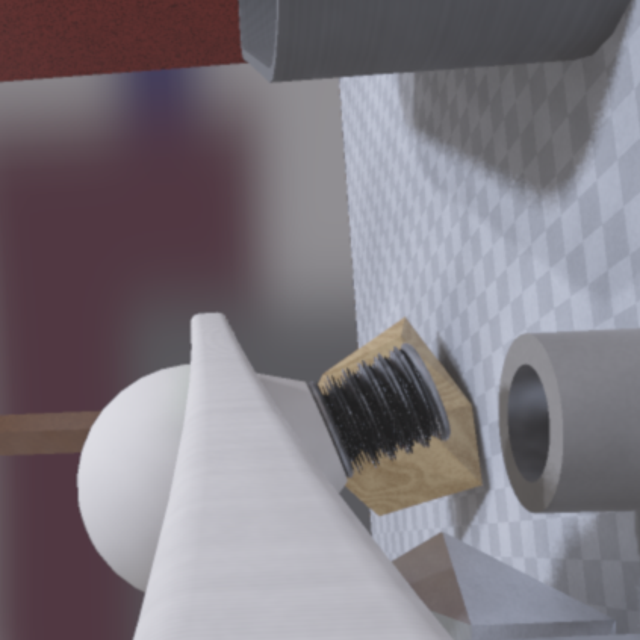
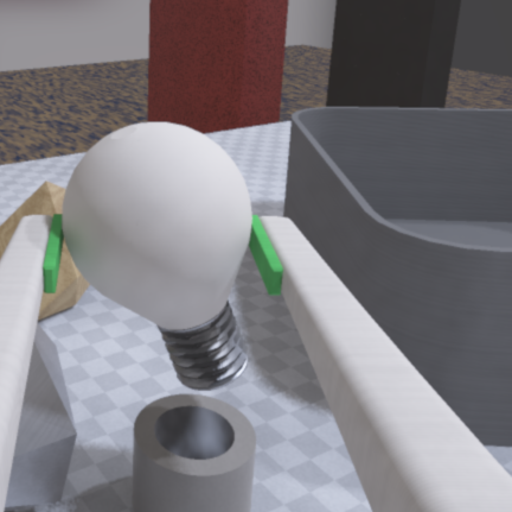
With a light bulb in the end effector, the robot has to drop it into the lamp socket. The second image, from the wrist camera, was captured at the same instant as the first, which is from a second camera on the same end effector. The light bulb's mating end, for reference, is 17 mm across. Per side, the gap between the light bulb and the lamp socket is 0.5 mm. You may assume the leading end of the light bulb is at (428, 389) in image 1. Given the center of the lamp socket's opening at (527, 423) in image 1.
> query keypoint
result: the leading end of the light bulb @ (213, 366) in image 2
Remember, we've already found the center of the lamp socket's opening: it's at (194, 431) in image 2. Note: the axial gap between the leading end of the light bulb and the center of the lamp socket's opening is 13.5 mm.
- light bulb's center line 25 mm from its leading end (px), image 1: (279, 450)
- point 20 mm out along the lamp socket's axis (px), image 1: (392, 428)
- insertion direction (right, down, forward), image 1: [0.99, -0.04, -0.09]
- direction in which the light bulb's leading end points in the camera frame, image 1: [0.91, -0.39, -0.16]
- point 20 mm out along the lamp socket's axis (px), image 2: (197, 353)
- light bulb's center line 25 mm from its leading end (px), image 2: (177, 273)
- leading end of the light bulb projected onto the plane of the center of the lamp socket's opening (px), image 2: (210, 417)
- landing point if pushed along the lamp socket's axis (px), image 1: (518, 386)

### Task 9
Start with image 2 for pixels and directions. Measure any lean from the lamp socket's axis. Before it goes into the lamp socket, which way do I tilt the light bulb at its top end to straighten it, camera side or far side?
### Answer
Far side

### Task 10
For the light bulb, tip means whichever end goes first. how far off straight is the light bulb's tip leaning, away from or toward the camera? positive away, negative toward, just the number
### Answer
+6°

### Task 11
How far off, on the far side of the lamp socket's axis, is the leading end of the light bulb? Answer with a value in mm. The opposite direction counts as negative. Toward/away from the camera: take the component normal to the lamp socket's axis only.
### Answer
5.4

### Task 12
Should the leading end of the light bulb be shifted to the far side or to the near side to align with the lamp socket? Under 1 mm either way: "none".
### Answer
near side

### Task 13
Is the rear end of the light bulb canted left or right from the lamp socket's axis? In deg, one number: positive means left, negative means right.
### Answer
20

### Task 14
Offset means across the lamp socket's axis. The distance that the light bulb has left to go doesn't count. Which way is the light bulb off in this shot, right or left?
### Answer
It's off to the right.

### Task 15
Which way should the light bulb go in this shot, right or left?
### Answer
It should go left.
